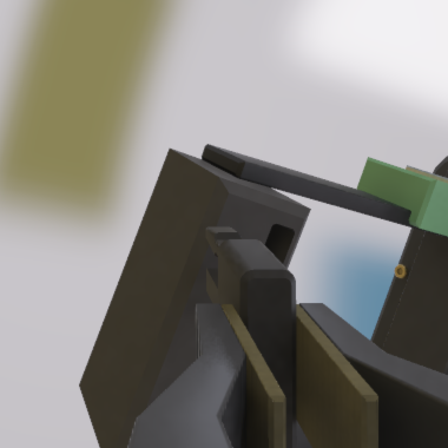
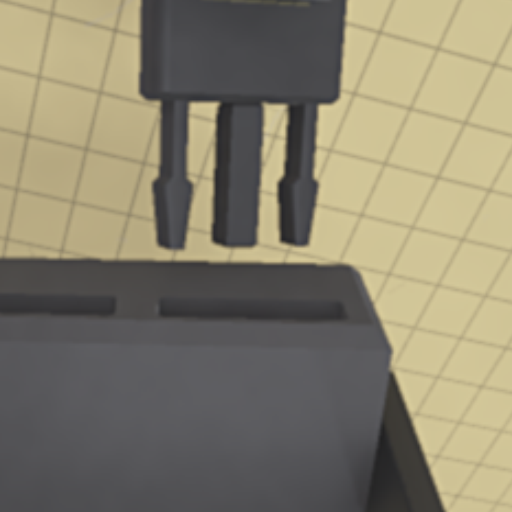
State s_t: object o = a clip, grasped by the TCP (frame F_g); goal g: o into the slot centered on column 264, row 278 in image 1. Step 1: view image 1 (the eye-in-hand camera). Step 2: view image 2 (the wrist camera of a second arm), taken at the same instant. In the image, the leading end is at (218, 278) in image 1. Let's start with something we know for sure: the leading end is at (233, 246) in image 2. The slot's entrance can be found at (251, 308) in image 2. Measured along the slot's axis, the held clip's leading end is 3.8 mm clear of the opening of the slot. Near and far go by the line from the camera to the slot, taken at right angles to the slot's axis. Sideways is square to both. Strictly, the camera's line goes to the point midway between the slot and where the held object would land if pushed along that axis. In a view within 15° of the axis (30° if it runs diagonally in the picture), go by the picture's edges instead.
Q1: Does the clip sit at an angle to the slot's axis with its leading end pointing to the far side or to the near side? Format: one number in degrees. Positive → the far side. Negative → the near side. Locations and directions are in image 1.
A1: 14

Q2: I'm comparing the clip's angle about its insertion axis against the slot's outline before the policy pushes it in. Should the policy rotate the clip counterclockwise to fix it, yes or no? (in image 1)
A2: No.

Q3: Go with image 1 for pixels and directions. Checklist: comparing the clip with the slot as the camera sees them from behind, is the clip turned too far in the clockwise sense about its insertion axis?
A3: No

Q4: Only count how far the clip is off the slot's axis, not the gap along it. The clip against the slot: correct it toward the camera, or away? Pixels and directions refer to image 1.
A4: away

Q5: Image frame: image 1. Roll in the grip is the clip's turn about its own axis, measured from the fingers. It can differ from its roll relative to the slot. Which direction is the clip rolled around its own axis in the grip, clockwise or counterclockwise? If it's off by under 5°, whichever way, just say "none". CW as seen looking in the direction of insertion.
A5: none
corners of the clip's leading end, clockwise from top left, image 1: (205, 227), (231, 227), (232, 329), (206, 330)
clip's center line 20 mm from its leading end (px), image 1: (239, 314)
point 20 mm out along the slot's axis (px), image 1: (314, 320)
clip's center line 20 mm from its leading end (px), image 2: (240, 109)
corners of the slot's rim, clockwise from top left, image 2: (158, 296), (342, 300), (349, 321), (157, 316)
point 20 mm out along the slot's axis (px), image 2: (262, 170)
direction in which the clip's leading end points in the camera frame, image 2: [-0.02, 0.96, 0.28]
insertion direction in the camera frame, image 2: [0.00, 0.85, 0.52]
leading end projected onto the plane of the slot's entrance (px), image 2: (232, 269)
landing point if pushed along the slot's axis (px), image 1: (211, 271)

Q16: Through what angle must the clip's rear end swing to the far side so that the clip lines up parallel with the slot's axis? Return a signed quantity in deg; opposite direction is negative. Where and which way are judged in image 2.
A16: -15

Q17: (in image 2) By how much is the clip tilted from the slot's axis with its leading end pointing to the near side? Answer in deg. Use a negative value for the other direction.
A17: 15
